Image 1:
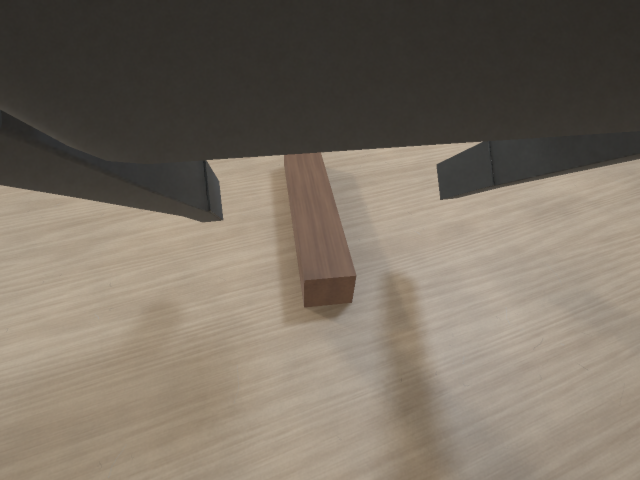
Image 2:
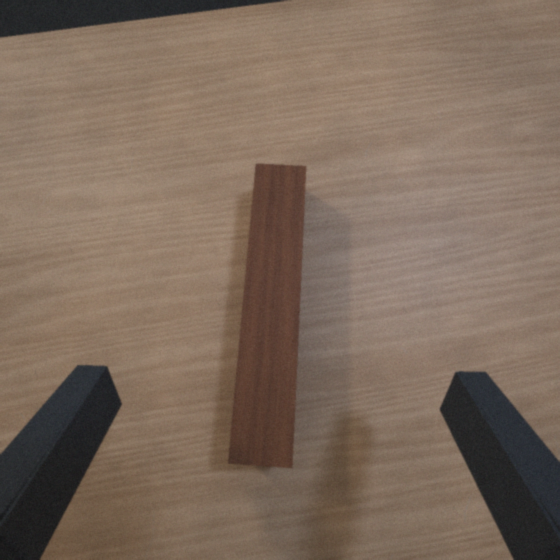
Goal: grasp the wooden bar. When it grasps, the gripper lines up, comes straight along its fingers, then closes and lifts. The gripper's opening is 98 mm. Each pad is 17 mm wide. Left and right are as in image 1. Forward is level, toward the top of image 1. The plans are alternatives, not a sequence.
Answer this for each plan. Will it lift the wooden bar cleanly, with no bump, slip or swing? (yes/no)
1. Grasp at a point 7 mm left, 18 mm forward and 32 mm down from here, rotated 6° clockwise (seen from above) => yes
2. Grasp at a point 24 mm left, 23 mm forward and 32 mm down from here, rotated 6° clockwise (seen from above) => yes
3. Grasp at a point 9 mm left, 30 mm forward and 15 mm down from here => no
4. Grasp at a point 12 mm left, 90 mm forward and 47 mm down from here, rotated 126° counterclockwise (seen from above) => no
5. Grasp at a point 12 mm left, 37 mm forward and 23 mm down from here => yes
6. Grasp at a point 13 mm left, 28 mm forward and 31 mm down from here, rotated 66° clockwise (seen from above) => no
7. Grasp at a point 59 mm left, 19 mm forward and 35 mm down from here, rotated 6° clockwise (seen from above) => no
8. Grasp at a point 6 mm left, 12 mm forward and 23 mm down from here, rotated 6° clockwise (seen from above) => yes
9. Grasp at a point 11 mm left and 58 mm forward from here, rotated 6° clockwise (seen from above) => no
